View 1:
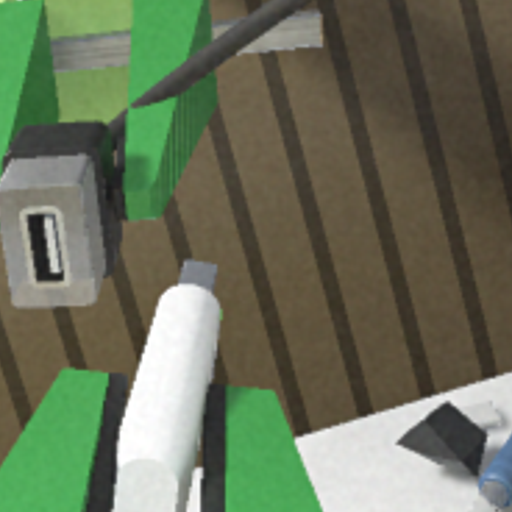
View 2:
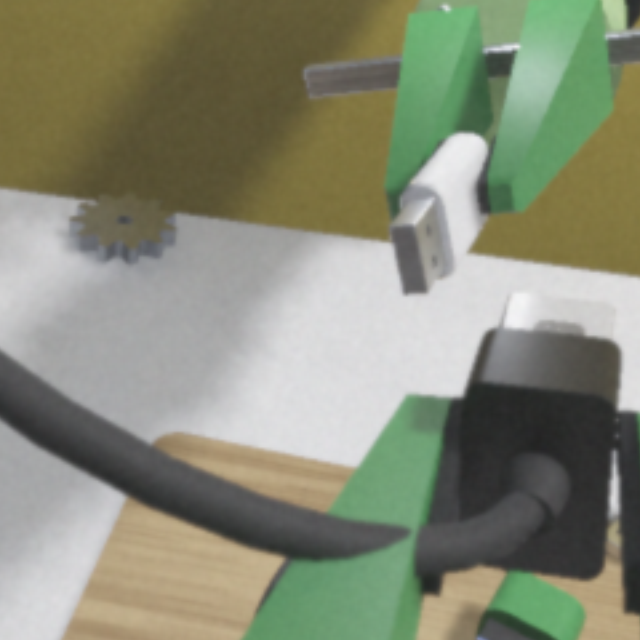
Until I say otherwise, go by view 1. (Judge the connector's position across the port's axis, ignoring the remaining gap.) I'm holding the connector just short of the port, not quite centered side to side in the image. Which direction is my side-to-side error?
Rightward.
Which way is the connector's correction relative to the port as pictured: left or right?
Left
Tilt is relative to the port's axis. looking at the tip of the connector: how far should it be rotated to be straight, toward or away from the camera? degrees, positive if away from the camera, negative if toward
+2°
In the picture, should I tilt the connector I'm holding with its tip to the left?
Yes
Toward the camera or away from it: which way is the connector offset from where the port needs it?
Toward
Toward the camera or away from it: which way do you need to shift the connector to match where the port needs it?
Away
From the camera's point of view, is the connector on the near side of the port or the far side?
The near side.
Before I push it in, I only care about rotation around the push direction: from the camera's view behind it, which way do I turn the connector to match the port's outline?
Counterclockwise
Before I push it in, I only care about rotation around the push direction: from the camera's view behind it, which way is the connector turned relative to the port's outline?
Clockwise
